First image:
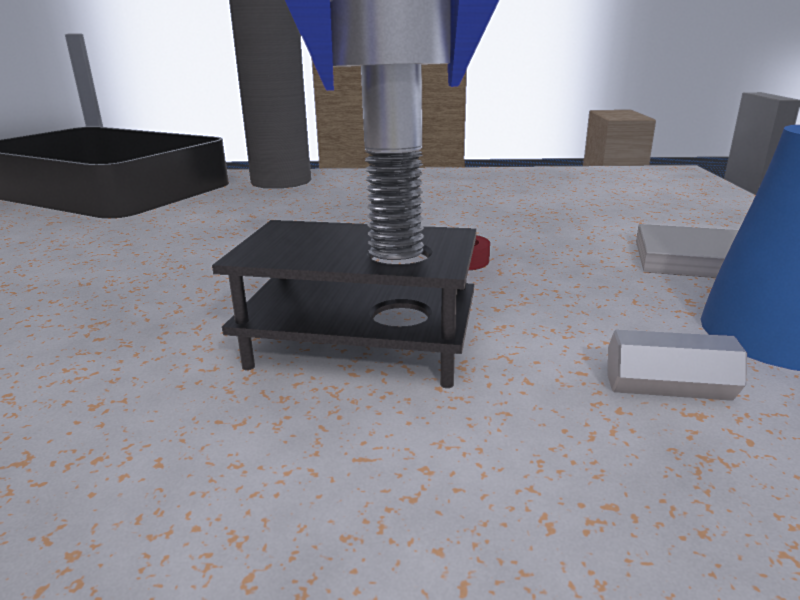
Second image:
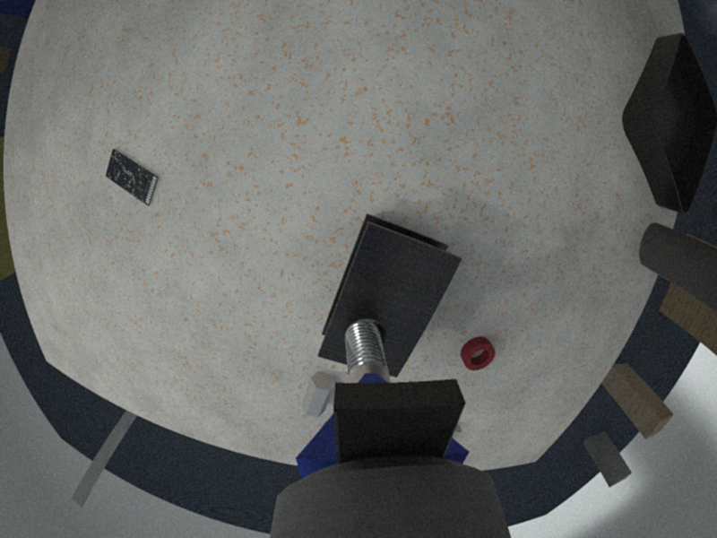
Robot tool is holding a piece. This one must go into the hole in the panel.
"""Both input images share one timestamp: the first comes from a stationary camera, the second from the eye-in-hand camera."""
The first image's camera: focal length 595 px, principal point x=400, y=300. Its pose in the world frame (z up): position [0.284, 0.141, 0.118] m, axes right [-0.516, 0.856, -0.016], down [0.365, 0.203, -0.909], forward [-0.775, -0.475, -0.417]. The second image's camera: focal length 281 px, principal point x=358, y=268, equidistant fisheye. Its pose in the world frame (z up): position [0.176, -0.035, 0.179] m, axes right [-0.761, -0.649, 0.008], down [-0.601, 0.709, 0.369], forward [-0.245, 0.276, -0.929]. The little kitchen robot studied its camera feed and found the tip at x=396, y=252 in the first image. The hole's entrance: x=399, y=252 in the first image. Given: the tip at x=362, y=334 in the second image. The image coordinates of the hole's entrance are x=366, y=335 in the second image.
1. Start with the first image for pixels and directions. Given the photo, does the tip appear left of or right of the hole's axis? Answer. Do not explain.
left

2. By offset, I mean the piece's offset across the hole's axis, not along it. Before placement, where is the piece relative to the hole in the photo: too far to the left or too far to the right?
It's too far to the left.

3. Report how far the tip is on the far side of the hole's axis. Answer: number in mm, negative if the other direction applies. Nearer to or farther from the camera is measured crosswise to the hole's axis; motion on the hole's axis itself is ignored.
-2.5

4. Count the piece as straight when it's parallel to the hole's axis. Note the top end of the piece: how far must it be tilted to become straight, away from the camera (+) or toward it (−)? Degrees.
-3.8°

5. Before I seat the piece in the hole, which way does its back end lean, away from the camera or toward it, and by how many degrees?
Away from the camera, by 3.8 degrees.
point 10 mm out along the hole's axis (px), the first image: x=399, y=225
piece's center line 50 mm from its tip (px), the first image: x=392, y=106
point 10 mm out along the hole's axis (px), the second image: x=366, y=346
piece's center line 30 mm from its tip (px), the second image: x=367, y=368
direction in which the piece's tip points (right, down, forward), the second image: [-0.07, -0.37, 0.93]
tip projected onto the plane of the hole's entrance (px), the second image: x=362, y=333
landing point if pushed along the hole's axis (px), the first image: x=396, y=254
